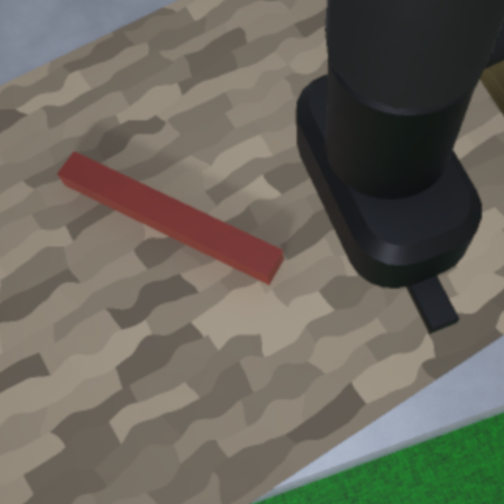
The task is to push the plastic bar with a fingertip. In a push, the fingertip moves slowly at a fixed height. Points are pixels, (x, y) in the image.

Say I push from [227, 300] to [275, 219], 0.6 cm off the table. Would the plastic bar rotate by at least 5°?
Yes.
